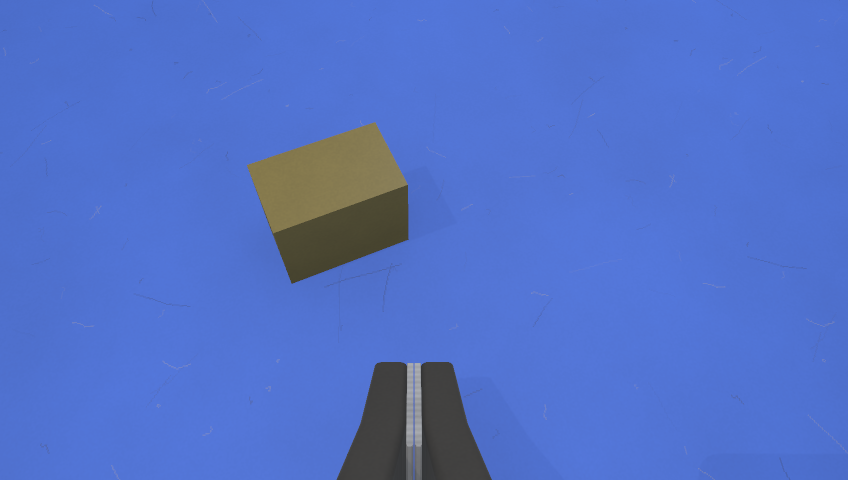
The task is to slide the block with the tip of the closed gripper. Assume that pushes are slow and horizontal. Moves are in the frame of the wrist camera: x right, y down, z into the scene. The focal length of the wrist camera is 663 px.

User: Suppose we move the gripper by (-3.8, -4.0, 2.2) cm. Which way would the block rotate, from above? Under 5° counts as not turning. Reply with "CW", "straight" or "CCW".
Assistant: CW

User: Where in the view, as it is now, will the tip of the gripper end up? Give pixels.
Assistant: (282, 240)

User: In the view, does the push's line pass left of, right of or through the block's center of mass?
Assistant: Left of it
